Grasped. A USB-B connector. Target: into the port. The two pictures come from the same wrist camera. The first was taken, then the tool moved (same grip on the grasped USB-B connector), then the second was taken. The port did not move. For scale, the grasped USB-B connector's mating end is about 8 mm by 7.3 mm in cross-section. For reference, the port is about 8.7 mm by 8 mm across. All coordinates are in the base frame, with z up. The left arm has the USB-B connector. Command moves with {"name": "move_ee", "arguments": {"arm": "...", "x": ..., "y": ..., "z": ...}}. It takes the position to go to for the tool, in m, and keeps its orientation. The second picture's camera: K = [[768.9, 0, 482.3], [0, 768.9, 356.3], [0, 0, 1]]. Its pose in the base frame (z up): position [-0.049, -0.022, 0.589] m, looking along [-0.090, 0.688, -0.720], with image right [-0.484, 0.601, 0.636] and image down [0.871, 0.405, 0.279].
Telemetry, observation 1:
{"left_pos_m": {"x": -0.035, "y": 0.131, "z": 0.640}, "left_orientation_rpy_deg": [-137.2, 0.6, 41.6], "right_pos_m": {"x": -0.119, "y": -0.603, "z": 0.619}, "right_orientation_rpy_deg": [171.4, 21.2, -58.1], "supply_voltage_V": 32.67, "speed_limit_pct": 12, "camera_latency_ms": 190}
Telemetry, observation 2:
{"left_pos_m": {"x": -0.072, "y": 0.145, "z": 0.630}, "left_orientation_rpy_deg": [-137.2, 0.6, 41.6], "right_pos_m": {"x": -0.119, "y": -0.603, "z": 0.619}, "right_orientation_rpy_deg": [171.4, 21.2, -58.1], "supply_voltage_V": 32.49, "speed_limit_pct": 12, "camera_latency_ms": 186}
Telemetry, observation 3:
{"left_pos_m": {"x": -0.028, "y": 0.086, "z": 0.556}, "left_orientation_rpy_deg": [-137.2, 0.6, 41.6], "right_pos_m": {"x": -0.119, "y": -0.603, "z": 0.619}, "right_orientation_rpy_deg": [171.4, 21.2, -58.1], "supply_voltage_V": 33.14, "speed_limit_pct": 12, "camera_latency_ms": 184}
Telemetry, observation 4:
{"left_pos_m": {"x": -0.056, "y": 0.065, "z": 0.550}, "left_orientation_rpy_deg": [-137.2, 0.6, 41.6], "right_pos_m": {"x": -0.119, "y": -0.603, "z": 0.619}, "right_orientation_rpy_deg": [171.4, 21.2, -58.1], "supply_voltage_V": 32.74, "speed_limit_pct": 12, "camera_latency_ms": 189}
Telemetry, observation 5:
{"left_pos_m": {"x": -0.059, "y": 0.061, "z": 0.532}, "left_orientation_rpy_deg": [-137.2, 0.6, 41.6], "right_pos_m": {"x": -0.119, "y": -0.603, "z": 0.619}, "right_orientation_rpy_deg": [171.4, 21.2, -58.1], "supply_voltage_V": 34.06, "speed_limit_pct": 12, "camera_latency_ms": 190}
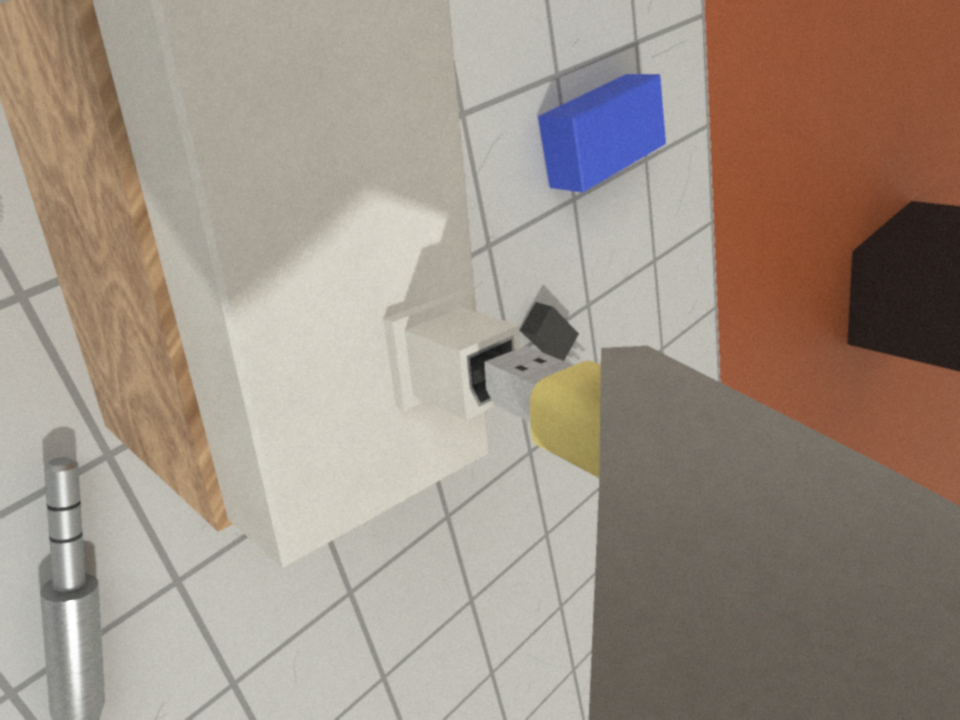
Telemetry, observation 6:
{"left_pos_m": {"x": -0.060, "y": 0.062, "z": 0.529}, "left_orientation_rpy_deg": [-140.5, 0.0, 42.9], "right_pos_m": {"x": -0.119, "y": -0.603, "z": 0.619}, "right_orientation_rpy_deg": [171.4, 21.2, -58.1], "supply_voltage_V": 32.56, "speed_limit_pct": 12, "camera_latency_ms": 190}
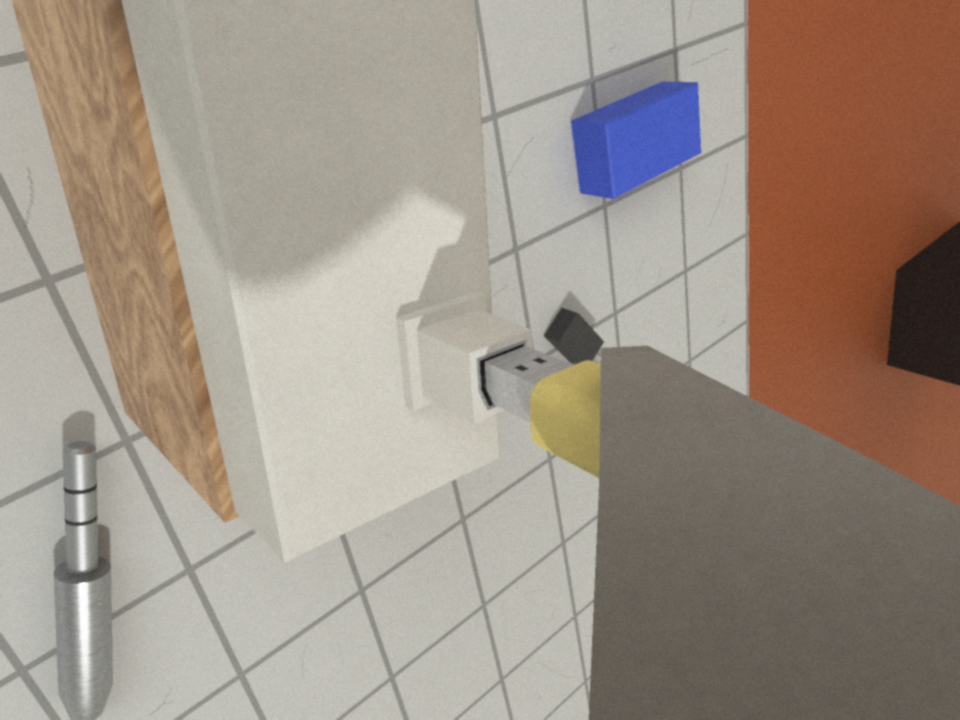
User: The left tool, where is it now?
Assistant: {"x": -0.060, "y": 0.062, "z": 0.529}
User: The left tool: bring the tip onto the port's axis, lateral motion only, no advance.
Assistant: {"name": "move_ee", "arguments": {"arm": "left", "x": -0.060, "y": 0.062, "z": 0.529}}
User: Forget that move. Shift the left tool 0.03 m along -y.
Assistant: {"name": "move_ee", "arguments": {"arm": "left", "x": -0.060, "y": 0.032, "z": 0.529}}
